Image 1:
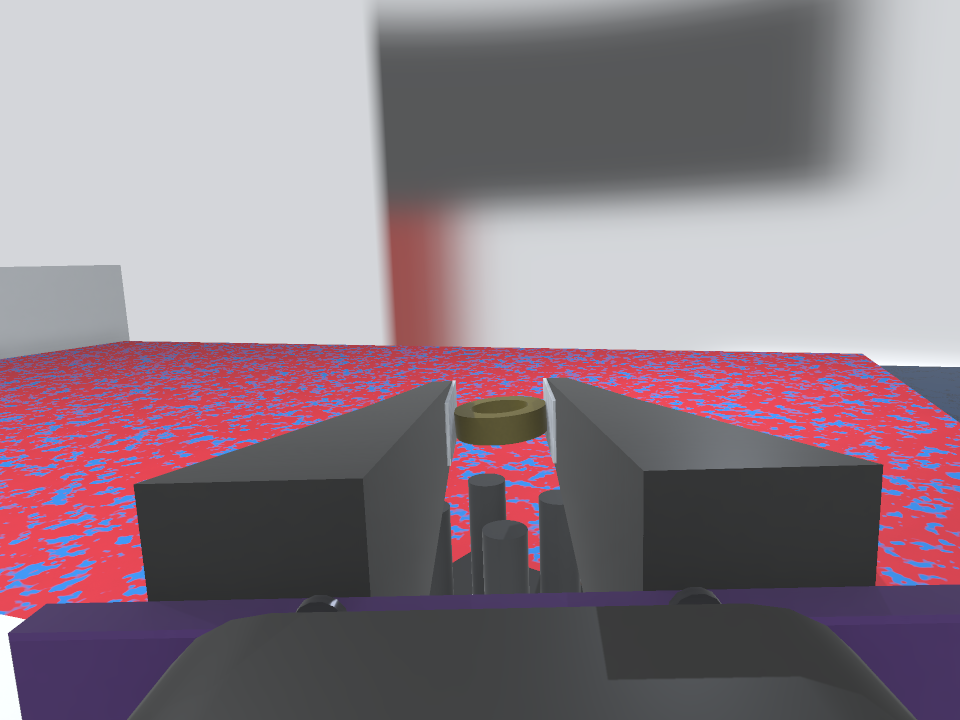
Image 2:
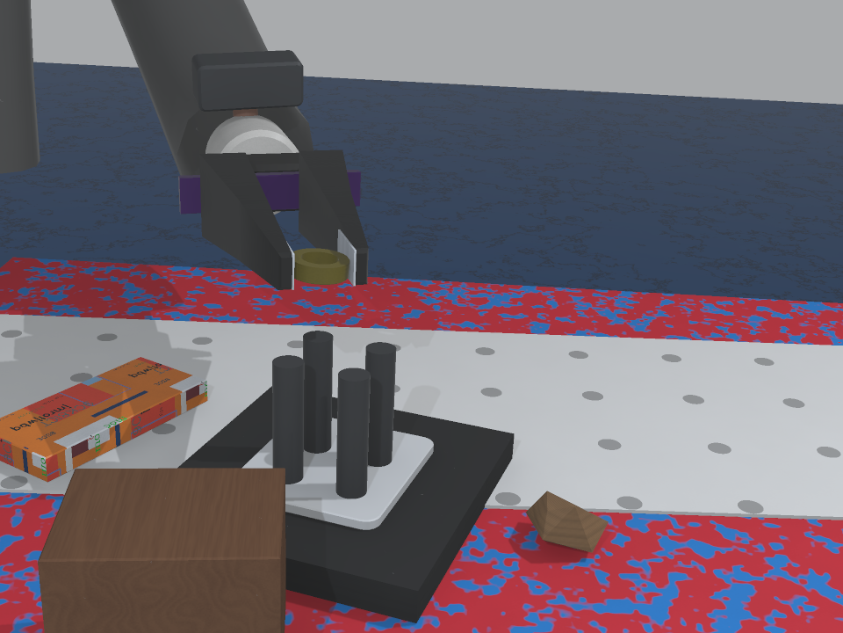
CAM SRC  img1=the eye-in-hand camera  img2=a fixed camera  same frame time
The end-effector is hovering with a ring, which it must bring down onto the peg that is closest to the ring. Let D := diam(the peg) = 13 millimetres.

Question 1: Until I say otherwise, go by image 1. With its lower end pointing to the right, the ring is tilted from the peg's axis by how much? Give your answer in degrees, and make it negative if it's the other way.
+3.7

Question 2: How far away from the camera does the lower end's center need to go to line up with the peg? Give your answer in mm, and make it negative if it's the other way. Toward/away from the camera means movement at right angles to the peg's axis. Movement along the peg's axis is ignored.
+0.1
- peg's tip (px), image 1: [504, 529]
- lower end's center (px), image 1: [501, 432]
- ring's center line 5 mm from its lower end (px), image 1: [500, 414]
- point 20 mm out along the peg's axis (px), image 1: [502, 461]
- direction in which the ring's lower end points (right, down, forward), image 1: [0.10, 0.99, 0.14]
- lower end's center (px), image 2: [318, 274]
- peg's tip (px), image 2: [318, 336]
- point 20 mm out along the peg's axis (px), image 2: [318, 293]
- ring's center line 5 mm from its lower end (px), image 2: [319, 263]
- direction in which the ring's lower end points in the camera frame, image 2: [-0.11, 0.93, 0.36]
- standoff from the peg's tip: 28.4 mm
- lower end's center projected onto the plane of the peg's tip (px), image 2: [317, 336]
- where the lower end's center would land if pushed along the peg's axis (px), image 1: [504, 529]
